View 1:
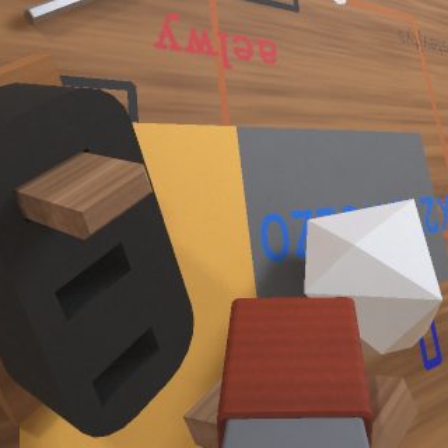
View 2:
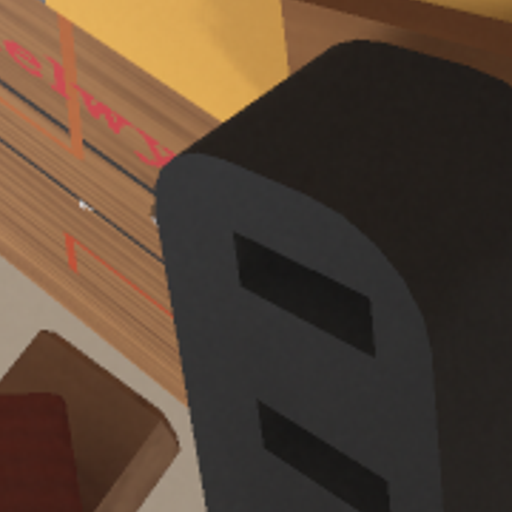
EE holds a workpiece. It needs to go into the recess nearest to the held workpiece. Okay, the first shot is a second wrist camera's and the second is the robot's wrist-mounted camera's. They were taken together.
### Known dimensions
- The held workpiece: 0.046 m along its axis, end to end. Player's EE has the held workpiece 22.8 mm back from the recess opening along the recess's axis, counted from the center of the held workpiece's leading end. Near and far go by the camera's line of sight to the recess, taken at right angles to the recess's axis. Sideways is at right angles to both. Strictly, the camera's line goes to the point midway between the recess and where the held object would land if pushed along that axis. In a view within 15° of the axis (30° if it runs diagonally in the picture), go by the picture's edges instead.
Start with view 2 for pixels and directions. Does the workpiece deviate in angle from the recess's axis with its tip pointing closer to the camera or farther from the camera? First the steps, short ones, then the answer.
If it were straight, the workpiece would be seen about 64° from end-on
It's seen about 81° from end-on
Its tail end leans 81 - 64 = 17° farther from the camera, so its tip points closer to the camera
Answer: closer
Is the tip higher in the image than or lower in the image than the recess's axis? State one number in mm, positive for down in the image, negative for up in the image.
-4.7
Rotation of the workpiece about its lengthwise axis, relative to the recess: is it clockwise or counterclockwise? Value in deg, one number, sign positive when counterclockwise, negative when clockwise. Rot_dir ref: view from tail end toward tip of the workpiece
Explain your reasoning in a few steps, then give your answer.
Across its tip, its midline runs from (62, 342) to (169, 422)
Matched to the recess, that would run from (65, 346) to (166, 418)
So it's rolled about 6° clockwise
Answer: -6
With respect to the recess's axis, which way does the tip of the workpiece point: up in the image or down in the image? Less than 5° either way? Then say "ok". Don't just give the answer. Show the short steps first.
Tip at (113, 380)
10 mm back along its center line: (45, 470)
If it were straight, that would be at (34, 445)
The difference has a component of 26.0 px down in the image
At about 12.23 px/mm, that's 26.0 / 12.23 = 2.1 mm
Its tail end leans asin(2.1 / 10) = 12° that way, so its tip points up in the image
Answer: up
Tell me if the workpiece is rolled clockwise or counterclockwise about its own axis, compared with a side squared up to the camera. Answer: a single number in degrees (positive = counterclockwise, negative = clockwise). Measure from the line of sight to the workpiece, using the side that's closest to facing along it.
30
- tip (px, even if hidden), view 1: (214, 401)
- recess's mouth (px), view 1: (128, 365)
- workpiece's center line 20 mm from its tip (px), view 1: (278, 412)
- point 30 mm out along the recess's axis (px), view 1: (224, 420)
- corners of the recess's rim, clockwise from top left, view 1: (91, 382), (151, 325), (160, 350), (102, 408)
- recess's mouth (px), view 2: (300, 291)
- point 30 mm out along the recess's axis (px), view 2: (90, 473)
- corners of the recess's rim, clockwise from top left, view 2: (232, 230), (370, 297), (376, 359), (240, 286)
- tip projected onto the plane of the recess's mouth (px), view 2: (268, 253)
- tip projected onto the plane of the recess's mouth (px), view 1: (144, 362)
